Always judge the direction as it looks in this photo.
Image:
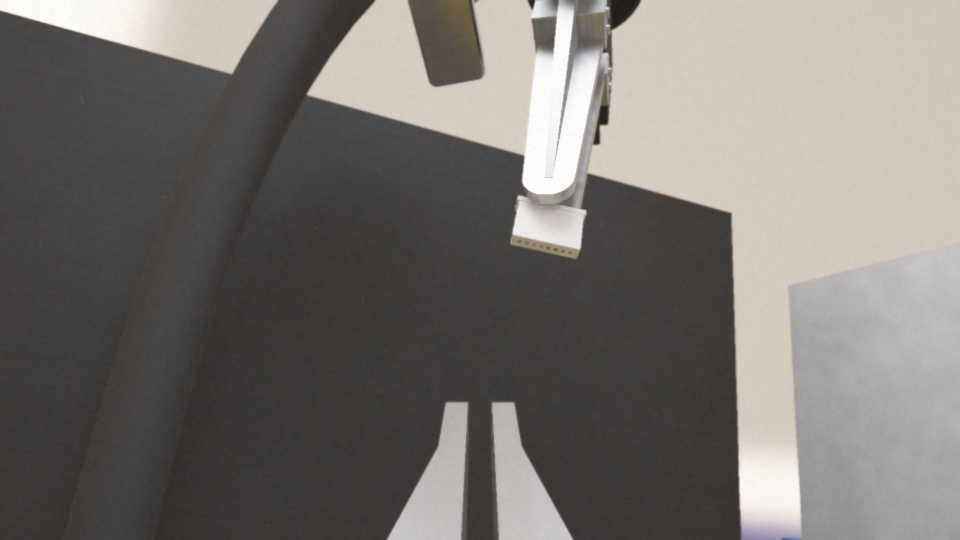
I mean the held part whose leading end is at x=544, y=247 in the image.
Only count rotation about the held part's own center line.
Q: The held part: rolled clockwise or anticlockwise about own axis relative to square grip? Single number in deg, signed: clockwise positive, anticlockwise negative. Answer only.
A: 18.1
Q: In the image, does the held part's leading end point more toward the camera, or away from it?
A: Toward
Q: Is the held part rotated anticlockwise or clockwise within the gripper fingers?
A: Clockwise
